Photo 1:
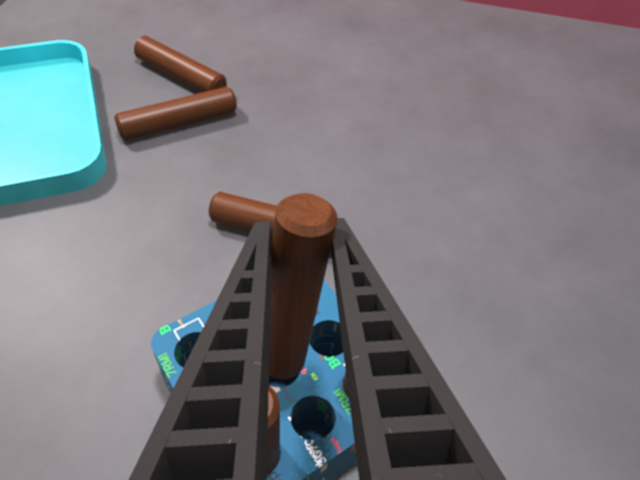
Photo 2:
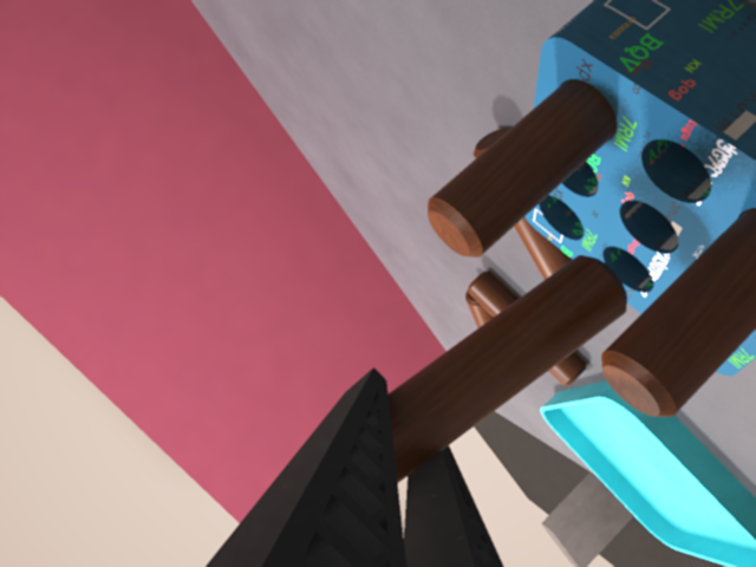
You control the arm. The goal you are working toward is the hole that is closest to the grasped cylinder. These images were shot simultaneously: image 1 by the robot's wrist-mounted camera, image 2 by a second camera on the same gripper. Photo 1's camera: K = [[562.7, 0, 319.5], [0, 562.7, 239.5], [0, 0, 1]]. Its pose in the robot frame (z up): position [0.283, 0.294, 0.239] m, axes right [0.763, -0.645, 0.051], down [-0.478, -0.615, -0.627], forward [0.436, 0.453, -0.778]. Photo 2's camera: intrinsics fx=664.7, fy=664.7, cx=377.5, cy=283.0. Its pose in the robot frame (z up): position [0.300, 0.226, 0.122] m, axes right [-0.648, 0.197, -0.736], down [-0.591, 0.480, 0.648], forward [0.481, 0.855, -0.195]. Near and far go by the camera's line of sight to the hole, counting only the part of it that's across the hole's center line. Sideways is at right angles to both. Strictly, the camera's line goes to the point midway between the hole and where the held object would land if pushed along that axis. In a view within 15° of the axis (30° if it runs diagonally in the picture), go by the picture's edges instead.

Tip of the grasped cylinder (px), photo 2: (606, 280)
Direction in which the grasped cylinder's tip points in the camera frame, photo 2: [0.81, -0.57, 0.12]
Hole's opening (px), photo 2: (648, 227)
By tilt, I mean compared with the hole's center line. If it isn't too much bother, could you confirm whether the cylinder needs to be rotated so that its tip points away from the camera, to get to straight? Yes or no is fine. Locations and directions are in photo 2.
Yes
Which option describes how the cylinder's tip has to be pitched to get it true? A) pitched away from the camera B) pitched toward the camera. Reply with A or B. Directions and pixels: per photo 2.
A
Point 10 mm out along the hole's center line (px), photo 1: (279, 355)
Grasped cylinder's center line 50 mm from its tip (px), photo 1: (297, 269)
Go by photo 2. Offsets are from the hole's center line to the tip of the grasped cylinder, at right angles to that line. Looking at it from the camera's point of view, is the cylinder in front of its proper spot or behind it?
front
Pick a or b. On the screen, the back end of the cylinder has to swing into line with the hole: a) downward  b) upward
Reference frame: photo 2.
a
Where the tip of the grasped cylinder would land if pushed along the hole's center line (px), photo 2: (668, 220)
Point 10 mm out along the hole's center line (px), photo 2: (621, 252)
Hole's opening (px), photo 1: (279, 367)
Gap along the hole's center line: 0.0219 m
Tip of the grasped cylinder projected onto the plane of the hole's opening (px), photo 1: (281, 386)
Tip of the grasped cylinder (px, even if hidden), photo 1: (281, 361)
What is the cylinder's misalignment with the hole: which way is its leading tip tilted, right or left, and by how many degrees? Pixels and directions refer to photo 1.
Left, 6 degrees
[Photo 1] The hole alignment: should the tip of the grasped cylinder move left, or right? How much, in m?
Left, 0.0009 m
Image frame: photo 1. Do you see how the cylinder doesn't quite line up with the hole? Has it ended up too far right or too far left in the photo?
It's ended up too far right.
